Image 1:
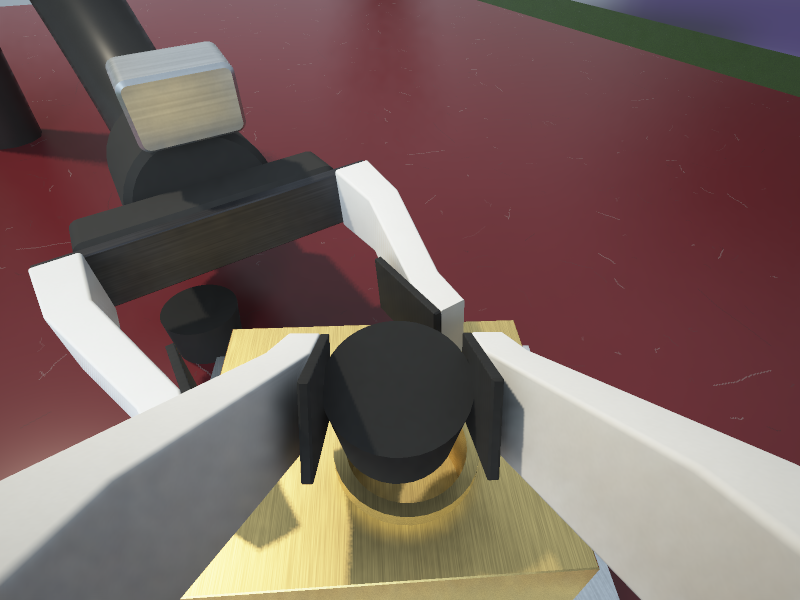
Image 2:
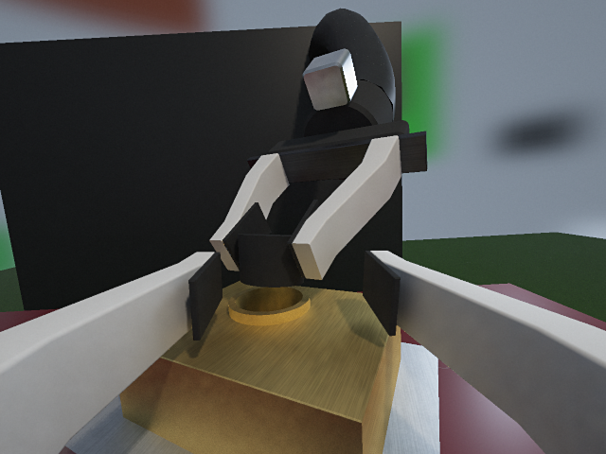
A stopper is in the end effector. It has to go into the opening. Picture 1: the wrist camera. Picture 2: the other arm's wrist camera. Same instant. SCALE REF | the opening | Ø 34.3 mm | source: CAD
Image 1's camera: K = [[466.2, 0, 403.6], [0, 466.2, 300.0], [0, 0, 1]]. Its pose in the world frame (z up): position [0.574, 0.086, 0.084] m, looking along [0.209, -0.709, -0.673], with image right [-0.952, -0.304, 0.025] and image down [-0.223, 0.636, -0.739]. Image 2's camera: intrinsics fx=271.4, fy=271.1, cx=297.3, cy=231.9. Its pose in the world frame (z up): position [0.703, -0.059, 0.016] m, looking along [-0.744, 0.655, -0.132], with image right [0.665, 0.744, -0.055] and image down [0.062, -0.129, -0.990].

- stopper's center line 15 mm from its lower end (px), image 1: (397, 398)
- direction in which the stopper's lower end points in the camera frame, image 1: [-0.01, 0.63, 0.78]
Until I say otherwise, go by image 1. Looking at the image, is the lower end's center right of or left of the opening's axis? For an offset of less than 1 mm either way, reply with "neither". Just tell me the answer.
left
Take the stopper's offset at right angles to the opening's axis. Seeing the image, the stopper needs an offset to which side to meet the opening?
The right
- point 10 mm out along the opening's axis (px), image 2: (268, 278)
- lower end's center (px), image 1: (397, 424)
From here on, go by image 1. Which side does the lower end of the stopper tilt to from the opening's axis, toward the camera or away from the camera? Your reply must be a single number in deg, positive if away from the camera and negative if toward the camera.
9
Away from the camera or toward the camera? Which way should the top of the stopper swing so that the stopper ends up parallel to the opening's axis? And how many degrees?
9 deg away
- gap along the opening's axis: 9.4 mm
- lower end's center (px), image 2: (272, 280)
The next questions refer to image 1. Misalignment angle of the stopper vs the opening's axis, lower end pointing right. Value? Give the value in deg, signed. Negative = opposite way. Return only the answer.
0
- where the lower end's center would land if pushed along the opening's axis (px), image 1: (397, 442)
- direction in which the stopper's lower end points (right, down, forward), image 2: [-0.03, 1.00, 0.01]
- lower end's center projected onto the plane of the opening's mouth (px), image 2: (273, 298)
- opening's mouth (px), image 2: (269, 297)
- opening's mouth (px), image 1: (406, 443)
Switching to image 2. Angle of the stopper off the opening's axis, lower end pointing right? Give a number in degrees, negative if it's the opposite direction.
-6
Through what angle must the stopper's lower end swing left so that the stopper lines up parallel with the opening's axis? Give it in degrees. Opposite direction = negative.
-6
